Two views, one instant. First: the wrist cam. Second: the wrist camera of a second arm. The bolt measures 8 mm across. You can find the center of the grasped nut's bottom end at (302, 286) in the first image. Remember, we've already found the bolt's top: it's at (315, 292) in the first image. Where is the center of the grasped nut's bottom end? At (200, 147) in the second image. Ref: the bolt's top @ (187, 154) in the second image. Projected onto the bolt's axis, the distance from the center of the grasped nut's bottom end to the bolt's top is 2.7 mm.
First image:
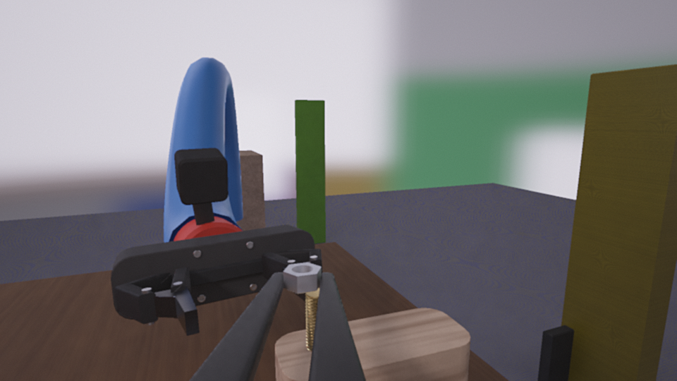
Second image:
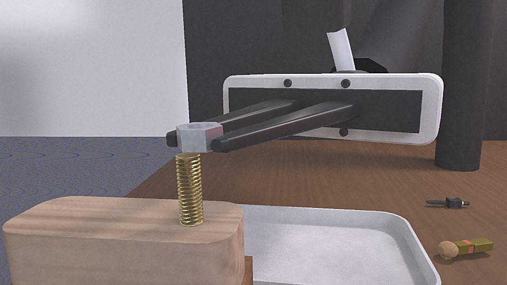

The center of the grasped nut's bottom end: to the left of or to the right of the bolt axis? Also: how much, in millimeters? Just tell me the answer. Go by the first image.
Left, 5 mm
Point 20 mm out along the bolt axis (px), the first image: (315, 242)
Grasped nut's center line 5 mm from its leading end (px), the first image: (302, 273)
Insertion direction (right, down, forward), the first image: [0.00, 0.98, 0.18]
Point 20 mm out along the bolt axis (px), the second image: (183, 91)
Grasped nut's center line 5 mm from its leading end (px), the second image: (199, 131)
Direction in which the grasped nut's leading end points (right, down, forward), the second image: [0.04, 0.97, 0.24]
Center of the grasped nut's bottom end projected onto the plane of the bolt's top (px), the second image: (201, 155)
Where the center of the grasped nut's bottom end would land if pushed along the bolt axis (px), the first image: (302, 292)
